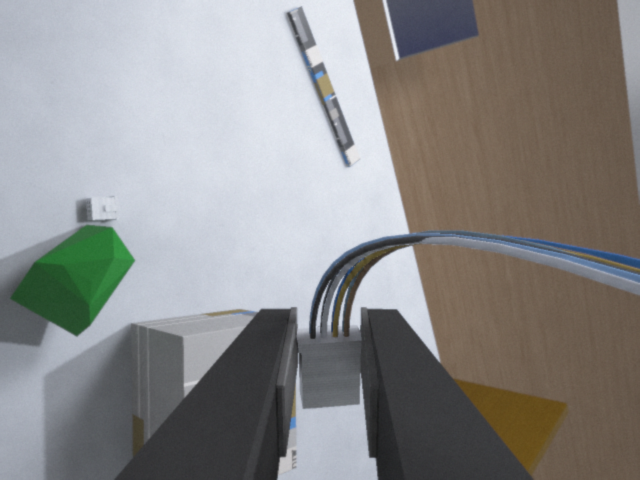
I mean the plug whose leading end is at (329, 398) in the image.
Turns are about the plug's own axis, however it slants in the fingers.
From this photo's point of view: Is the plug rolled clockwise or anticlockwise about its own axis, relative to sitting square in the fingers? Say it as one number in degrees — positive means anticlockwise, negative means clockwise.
9
